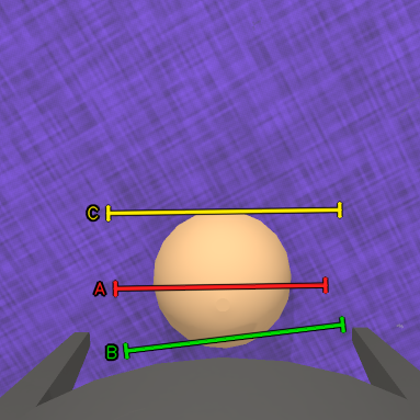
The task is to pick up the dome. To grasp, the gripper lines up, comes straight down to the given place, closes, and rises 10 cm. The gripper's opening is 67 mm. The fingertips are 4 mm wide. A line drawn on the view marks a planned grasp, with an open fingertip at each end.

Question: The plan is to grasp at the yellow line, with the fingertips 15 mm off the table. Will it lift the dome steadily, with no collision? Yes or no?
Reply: No
